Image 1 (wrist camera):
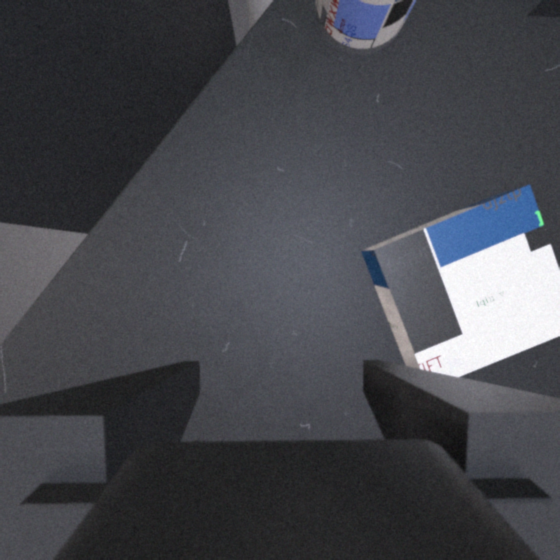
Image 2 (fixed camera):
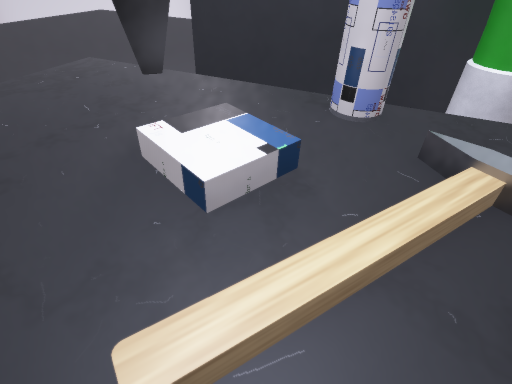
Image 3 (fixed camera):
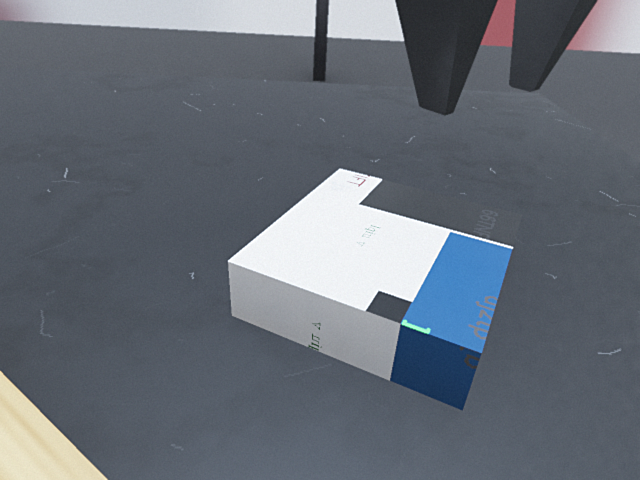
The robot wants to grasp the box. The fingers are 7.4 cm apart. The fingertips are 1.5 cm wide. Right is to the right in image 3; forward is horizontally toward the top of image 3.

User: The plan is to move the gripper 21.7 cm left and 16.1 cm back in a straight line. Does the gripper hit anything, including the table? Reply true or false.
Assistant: false
